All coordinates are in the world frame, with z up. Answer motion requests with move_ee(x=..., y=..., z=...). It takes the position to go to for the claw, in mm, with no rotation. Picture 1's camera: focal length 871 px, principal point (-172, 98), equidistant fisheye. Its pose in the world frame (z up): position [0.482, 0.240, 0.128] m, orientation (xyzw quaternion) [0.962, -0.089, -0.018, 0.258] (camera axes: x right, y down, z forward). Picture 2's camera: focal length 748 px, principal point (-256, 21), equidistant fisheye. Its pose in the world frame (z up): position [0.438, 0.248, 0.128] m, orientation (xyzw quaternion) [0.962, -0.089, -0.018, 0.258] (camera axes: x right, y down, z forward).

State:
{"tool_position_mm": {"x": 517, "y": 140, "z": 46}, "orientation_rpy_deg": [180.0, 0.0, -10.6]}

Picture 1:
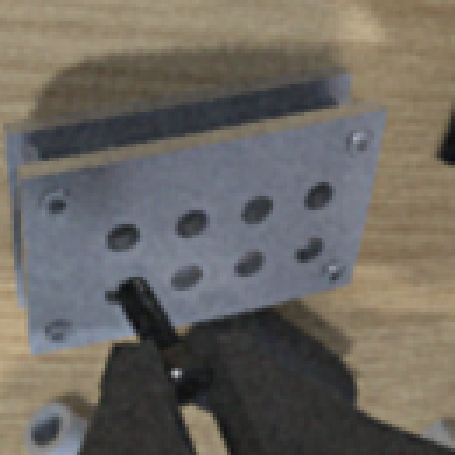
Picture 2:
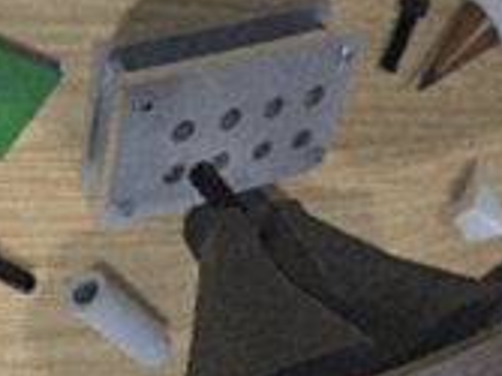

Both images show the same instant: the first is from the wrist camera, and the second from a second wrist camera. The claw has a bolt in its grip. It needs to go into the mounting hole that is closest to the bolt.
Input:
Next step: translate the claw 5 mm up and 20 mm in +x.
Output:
move_ee(x=537, y=140, z=51)
